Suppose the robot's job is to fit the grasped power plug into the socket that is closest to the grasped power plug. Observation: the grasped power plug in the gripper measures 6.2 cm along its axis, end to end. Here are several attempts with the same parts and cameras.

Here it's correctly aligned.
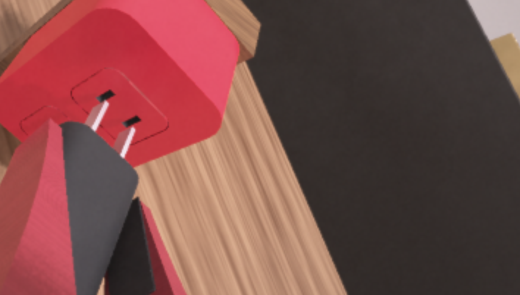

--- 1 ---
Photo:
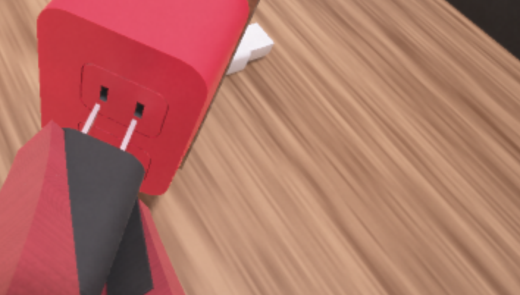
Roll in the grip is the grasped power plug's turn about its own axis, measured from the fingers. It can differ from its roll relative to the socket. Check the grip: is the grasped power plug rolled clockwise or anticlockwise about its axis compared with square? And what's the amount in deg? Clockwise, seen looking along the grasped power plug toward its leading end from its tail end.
anticlockwise, 29.7°
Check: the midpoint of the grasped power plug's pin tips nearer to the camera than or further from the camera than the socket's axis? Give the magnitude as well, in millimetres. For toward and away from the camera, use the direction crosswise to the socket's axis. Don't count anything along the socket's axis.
further, 4.6 mm
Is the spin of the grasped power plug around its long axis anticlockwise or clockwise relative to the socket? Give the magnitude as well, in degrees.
clockwise, 5.7°
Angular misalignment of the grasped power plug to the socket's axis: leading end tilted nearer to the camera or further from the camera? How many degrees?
further, 9.5°
